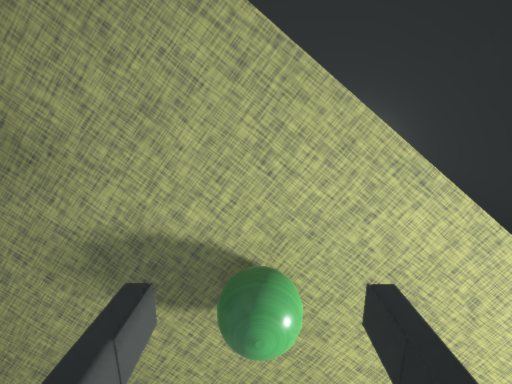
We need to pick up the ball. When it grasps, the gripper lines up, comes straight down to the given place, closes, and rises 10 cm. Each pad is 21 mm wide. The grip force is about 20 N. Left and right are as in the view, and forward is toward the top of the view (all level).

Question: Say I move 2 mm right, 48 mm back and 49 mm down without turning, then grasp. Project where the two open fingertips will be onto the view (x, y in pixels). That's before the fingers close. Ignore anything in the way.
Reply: [192, 316] and [332, 317]

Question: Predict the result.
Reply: It's held firmly, and lifts cleanly.

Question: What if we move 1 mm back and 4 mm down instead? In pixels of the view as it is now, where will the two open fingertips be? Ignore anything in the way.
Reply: [158, 299] and [360, 300]

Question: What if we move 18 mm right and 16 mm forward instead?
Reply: [193, 272] and [410, 272]
